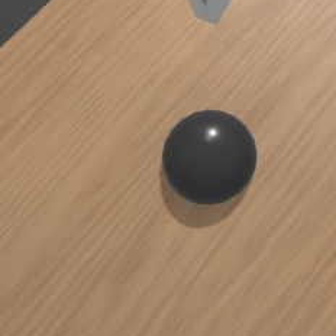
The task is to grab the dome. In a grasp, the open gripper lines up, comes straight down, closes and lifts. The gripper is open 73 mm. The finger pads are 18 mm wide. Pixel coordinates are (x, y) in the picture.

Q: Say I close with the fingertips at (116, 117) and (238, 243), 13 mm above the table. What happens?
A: It slips out of the fingers as they lift.
